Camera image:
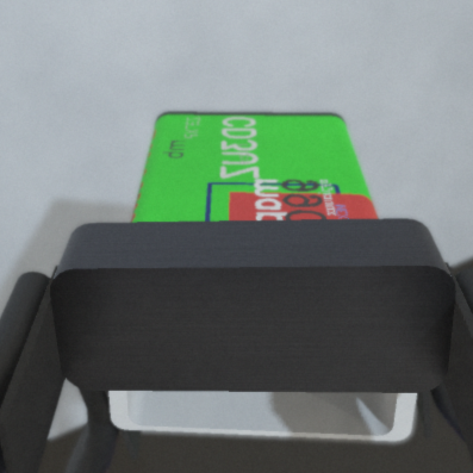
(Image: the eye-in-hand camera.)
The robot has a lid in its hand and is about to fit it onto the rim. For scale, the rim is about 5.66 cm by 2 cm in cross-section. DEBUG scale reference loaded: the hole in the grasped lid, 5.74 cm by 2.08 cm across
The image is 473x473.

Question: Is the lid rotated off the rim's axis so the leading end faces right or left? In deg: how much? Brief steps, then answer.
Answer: Leading end at (247, 279)
10 mm back along its center line: (248, 316)
If it were straight, that would be at (248, 316)
The difference has a component of 0.1 px right
At about 6.42 px/mm, that's 0.1 / 6.42 = 0.0 mm
Its tail end leans asin(0.0 / 10) = 0° that way
Answer: 0°
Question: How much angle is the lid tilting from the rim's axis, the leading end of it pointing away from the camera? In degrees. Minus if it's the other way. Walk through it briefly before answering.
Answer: If it were straight, the lid would be seen about 35° from end-on
It's seen about 34° from end-on
Its tail end leans 35 - 34 = 1° closer to the camera, so its leading end points farther from the camera
Answer: 1
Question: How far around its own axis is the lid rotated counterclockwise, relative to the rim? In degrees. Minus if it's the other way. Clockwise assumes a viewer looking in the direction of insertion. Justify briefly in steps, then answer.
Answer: Across its leading end, its midline runs from (73, 280) to (428, 278)
Matched to the rim, that would run from (72, 274) to (428, 284)
So it's rolled about 2° counterclockwise
Answer: 2
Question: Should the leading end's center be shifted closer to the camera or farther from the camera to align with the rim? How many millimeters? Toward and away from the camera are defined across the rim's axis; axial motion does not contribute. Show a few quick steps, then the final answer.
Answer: Leading end at (247, 279), rim at (259, 394)
Gap along the axis ≈ 1.9 mm
Pushed straight on, it lands at (246, 272)
Its miss has a component of 122.2 px closer to the camera
Scale that way ≈ 4.51 px/mm
Offset = 122.2 / 4.51 = 27.1 mm
Answer: farther, 27.1 mm
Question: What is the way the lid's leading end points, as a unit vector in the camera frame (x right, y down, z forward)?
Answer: [0.08, -0.39, 0.92]
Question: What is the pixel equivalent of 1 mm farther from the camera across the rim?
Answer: 4.2
